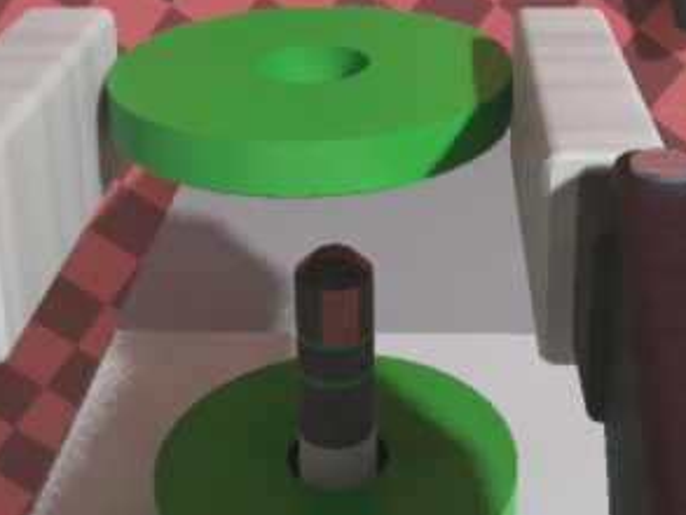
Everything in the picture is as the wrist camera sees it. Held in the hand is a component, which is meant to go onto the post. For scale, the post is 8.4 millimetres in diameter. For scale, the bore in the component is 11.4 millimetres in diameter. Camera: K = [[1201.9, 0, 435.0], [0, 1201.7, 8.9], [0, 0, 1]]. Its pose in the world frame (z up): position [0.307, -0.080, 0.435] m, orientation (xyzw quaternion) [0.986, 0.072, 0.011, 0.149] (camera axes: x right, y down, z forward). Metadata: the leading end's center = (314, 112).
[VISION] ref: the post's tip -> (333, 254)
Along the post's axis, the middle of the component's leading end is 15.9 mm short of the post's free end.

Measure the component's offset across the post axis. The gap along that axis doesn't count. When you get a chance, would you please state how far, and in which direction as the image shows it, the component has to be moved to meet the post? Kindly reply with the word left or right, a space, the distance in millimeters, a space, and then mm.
right 1.7 mm
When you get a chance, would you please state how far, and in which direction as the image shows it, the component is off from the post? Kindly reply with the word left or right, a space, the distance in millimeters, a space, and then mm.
left 1.7 mm
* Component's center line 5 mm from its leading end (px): (313, 66)
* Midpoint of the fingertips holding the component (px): (316, 88)
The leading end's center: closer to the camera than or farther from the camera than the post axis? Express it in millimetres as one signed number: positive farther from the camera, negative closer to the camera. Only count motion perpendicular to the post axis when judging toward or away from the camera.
+0.5
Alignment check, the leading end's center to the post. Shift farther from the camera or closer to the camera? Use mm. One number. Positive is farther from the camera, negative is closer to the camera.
-0.5
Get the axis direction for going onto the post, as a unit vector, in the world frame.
[0.14, -0.99, 0.00]
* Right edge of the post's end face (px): (355, 253)
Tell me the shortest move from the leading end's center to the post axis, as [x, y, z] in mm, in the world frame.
[1.7, 0.2, 0.3]
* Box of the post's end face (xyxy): [311, 243, 355, 265]
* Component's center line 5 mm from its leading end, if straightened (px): (313, 66)
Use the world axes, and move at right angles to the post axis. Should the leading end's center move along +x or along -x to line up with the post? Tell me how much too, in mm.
+x, 1.7 mm
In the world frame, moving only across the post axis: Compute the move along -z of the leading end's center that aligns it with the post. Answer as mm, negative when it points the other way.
-0.3
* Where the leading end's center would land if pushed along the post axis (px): (317, 252)
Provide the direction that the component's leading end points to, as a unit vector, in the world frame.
[0.14, -0.99, 0.01]
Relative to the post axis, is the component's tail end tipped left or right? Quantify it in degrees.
0 deg
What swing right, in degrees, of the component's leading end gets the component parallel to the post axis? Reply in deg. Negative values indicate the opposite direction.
0
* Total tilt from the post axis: 1 deg
